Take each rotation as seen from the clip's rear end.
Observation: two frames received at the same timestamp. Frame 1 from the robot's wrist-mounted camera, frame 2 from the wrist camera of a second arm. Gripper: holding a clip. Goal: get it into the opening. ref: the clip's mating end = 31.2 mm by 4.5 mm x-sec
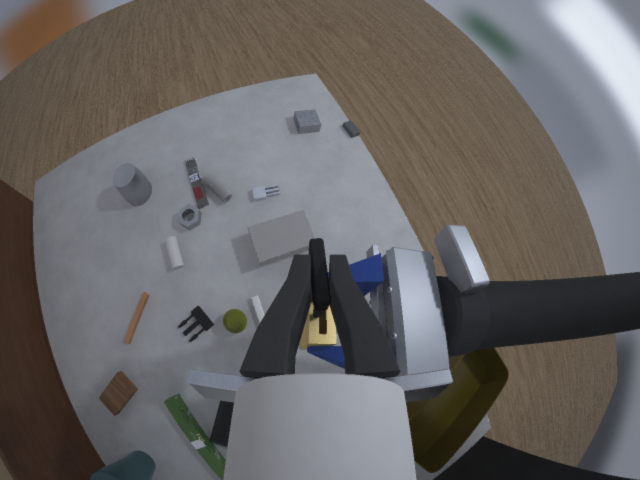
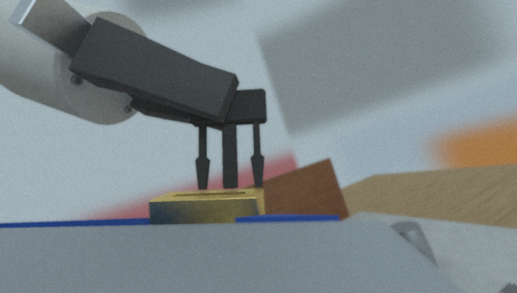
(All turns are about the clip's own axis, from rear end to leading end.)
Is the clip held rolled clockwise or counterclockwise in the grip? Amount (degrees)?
6° counterclockwise

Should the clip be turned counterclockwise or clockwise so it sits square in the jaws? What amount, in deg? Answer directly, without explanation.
6° clockwise
